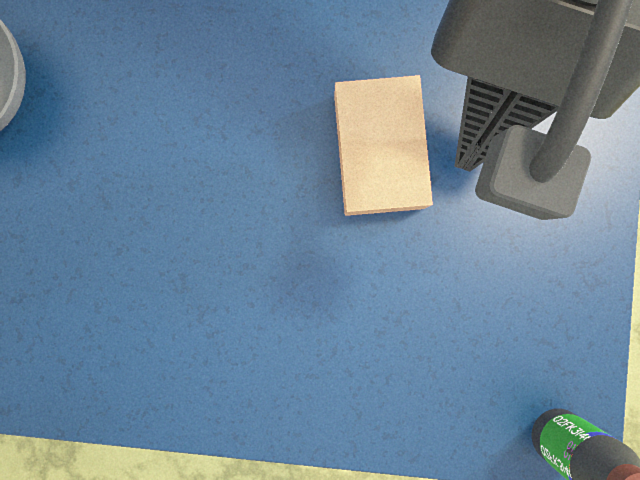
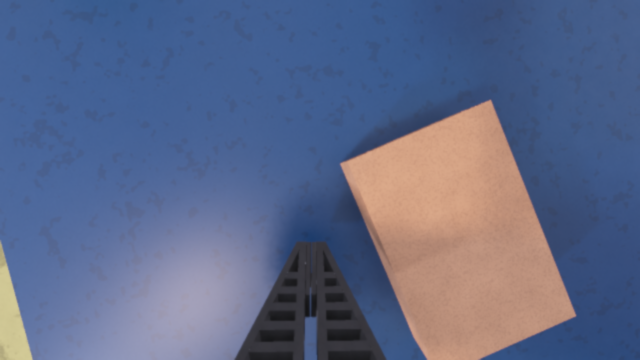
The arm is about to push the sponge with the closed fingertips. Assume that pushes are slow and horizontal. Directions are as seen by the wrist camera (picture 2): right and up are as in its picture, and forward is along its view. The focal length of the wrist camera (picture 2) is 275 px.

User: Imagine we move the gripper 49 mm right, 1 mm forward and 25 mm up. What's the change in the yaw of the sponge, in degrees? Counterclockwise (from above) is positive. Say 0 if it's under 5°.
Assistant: -18

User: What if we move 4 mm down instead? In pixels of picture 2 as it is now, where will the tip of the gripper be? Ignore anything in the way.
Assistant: (312, 261)
